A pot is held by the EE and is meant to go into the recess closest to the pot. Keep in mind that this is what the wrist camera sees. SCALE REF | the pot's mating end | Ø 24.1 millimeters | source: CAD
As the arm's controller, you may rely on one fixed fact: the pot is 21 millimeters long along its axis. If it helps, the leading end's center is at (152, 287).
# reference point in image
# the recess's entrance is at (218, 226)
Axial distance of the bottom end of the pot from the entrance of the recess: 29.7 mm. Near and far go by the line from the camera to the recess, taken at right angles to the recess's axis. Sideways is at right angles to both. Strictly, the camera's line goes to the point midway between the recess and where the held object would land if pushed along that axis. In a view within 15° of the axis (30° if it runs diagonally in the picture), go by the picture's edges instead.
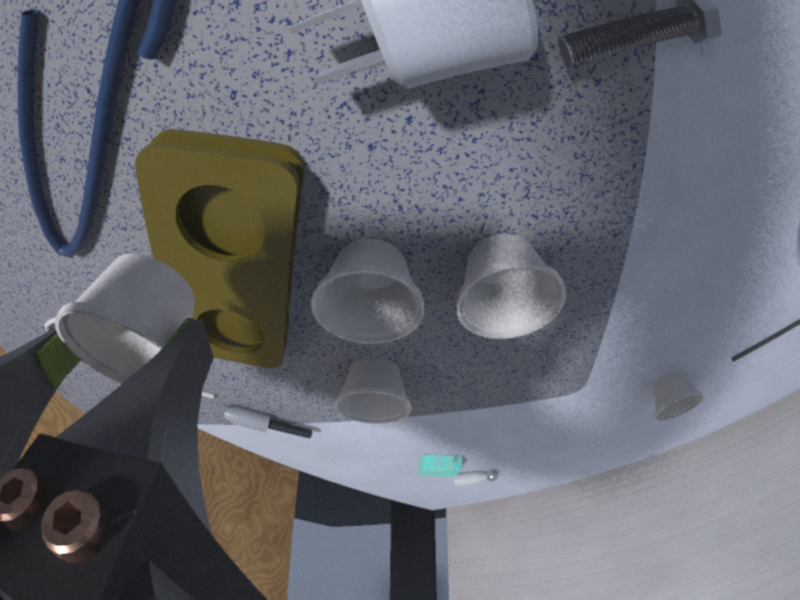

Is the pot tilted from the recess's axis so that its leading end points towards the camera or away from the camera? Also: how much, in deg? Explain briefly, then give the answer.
If it were straight, the pot would be seen about 57° from end-on
It's seen about 59° from end-on
Its rear end leans 59 - 57 = 2° away from the camera, so its leading end points towards the camera
Answer: towards, 2 deg
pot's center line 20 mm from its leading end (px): (121, 355)
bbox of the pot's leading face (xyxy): [112, 253, 194, 316]
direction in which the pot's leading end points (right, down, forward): [0.02, -0.78, 0.63]
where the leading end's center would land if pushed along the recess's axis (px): (193, 214)
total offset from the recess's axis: 8.7 mm
